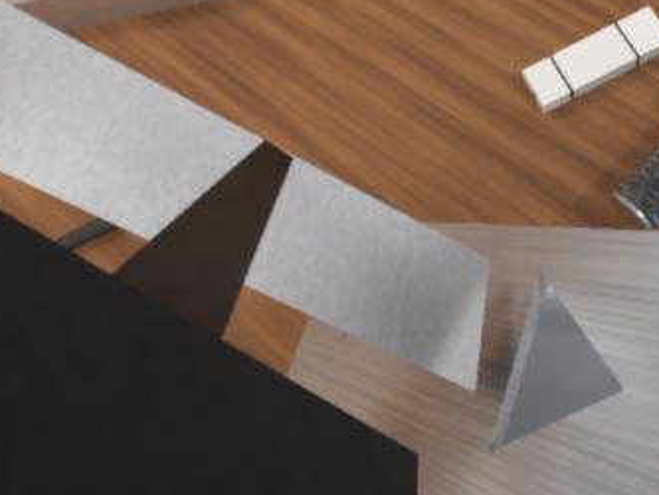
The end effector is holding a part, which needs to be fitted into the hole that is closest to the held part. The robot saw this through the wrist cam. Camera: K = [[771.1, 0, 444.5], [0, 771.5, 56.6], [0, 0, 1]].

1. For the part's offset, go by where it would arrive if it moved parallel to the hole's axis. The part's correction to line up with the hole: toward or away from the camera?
Toward
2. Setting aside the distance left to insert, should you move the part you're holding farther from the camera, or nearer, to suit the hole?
Nearer
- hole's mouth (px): (547, 367)
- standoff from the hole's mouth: 8 mm
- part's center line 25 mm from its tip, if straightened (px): (343, 288)
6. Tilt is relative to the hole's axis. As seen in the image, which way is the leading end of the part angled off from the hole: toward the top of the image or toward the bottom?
bottom
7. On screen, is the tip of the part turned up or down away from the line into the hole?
down
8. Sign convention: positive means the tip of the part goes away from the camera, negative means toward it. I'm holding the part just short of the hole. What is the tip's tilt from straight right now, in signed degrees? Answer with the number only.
-6
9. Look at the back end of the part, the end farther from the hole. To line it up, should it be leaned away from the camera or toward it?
Toward it
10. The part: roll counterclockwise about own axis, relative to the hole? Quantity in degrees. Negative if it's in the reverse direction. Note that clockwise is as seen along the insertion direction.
-32
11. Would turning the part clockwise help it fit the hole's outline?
No.
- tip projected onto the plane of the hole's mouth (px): (492, 350)
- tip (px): (458, 336)
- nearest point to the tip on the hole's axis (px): (511, 352)
